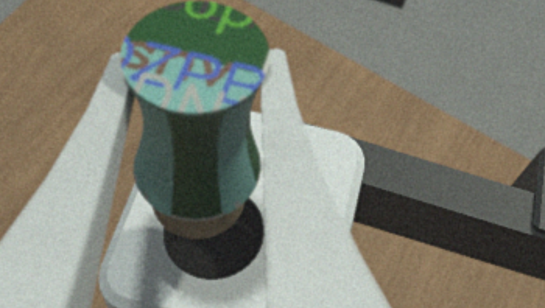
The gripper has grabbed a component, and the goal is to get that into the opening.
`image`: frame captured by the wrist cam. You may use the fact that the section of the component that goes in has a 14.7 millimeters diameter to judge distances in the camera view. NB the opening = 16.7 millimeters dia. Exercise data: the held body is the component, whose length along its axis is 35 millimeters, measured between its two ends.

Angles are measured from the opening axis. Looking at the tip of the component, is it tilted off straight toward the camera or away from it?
Toward
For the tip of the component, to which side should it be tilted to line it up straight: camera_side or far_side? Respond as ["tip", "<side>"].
["tip", "far_side"]
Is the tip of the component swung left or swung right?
It's swung left.
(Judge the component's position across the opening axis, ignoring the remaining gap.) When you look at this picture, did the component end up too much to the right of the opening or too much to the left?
left
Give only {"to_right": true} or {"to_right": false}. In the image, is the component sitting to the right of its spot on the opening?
{"to_right": false}
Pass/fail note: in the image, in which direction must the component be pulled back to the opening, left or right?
Right
